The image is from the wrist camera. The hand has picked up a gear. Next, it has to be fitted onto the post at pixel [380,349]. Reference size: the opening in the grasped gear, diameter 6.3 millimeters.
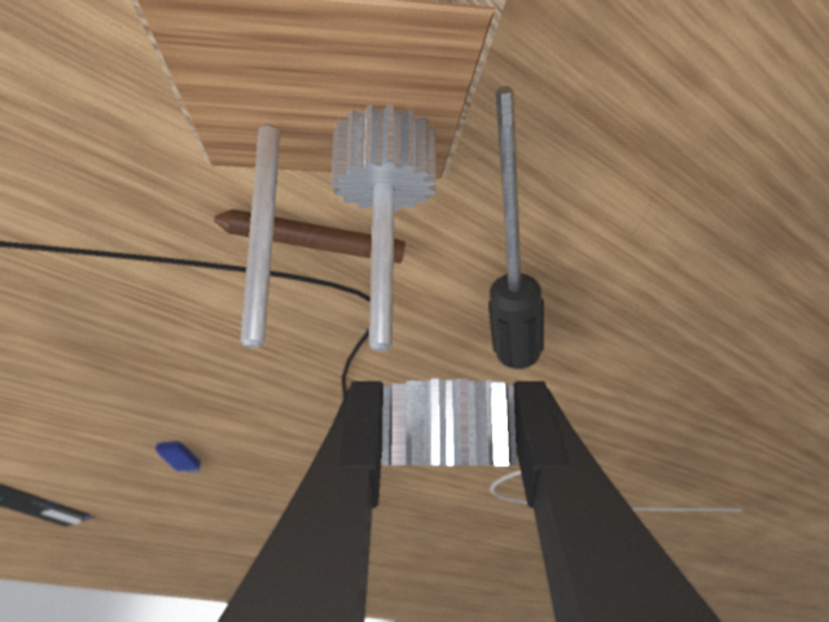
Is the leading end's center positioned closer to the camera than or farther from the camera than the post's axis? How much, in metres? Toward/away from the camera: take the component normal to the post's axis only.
closer, 0.016 m
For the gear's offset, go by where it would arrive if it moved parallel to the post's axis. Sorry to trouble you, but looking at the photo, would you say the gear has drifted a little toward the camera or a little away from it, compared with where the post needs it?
toward
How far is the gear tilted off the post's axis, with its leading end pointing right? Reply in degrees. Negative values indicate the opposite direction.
0
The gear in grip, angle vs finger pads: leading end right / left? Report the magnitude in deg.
0°
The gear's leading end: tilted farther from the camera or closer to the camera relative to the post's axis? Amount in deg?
0°
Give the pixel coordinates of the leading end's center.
(447, 388)
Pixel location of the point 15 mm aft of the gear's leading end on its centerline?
(448, 457)
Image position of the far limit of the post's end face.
(380, 351)
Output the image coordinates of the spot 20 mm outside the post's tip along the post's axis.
(378, 428)
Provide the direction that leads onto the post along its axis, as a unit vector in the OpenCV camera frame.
[0.00, -0.96, 0.27]
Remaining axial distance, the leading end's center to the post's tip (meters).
0.012 m
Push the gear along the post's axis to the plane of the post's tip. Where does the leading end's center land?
(447, 336)
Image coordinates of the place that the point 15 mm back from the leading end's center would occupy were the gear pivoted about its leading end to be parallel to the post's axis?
(448, 457)
